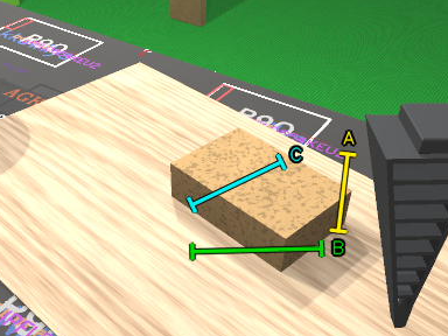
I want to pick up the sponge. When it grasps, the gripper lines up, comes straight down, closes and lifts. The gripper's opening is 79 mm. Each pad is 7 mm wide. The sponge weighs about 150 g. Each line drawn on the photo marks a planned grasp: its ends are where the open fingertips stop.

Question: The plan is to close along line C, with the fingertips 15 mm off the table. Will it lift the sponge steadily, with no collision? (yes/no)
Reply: yes
